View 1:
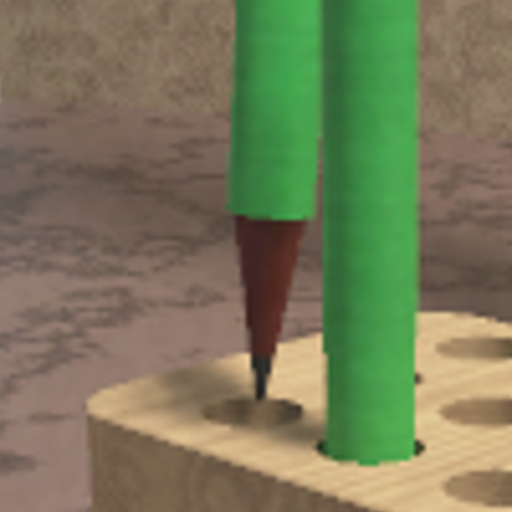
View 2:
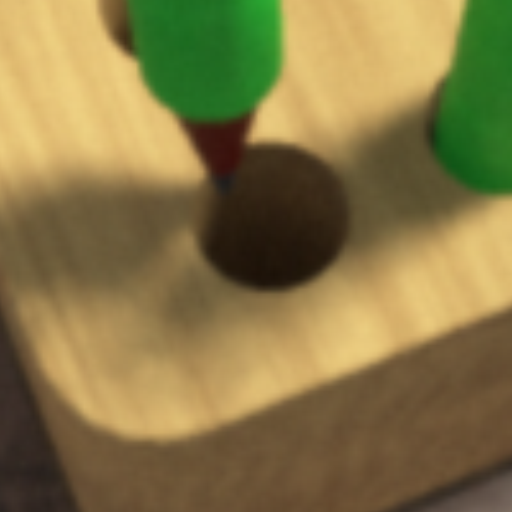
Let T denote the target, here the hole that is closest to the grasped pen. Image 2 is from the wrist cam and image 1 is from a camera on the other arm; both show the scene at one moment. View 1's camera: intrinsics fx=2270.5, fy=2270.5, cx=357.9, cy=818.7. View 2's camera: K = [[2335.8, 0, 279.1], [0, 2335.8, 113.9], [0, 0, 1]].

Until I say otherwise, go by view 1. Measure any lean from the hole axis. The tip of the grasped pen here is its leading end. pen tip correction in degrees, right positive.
5

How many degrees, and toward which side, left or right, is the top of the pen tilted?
5 degrees, right

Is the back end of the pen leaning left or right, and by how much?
Right, 5°

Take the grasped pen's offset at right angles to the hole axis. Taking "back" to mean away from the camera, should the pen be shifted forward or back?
forward

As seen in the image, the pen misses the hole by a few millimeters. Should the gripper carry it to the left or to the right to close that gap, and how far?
To the left, 0.9 mm

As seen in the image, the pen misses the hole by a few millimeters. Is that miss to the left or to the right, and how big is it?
To the right, 0.9 mm

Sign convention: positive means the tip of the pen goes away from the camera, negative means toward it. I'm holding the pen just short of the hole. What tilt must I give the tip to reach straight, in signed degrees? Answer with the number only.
4
